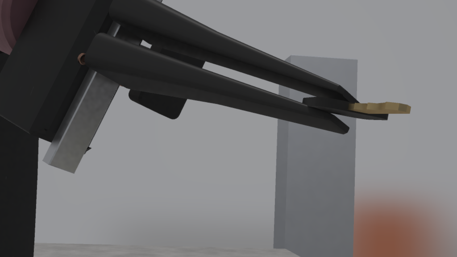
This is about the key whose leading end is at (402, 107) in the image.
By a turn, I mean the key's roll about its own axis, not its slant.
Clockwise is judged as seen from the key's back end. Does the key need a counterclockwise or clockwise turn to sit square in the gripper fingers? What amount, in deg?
16° counterclockwise

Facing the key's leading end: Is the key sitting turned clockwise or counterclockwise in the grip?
counterclockwise

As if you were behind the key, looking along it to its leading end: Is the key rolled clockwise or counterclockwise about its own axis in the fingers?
clockwise
